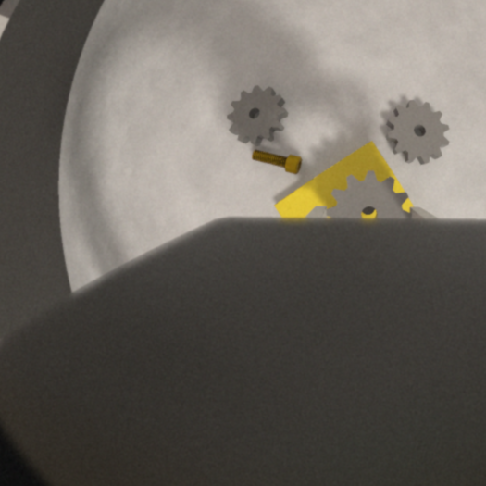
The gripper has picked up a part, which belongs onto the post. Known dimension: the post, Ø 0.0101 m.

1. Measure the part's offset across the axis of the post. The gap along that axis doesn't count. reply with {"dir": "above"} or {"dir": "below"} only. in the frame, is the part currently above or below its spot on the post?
{"dir": "below"}
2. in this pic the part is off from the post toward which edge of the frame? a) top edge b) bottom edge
b
